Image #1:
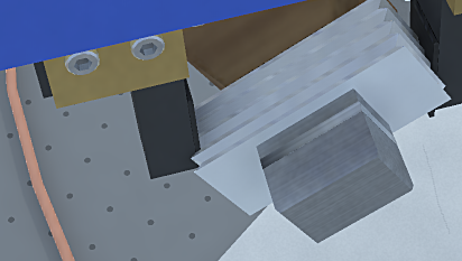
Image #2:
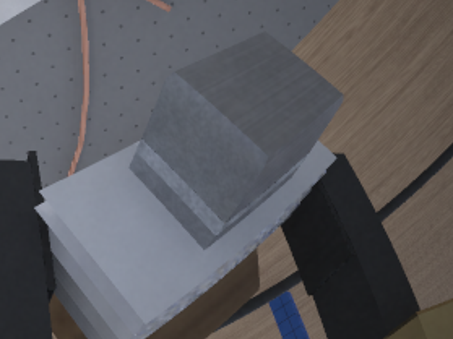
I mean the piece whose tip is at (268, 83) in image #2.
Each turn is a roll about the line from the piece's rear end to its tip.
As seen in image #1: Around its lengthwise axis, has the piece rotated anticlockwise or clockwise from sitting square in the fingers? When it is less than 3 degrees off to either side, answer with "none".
anticlockwise
